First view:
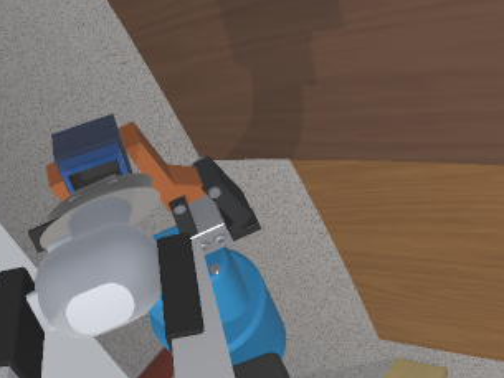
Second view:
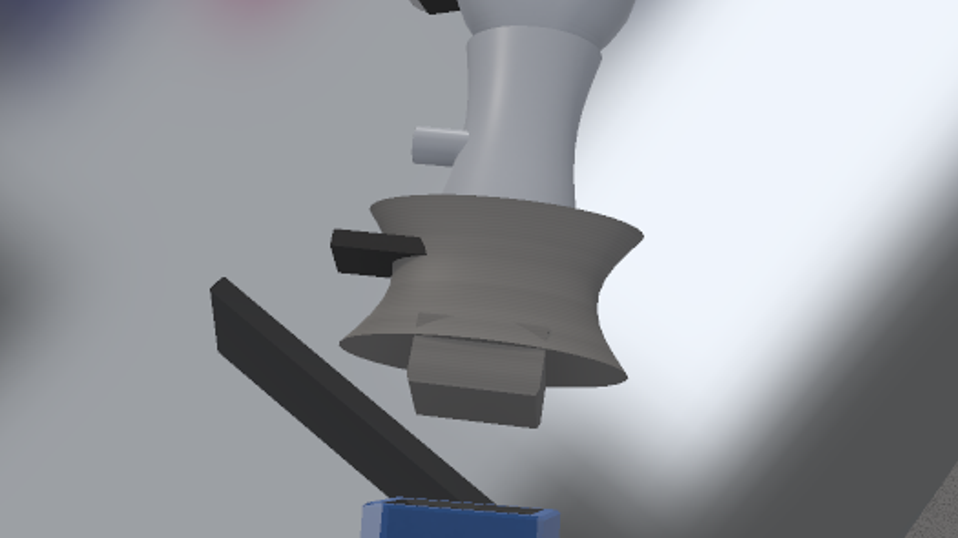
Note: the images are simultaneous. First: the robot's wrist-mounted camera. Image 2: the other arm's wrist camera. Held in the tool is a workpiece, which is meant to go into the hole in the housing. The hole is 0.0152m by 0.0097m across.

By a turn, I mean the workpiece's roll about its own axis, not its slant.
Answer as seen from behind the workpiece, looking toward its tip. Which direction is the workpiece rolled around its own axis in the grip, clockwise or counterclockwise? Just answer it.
Counterclockwise
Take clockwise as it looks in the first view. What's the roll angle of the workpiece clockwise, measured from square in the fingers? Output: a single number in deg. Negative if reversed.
-8.8
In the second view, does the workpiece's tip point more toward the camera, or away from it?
Toward
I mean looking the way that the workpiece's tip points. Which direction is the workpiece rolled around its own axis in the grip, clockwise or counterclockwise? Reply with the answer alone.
Counterclockwise
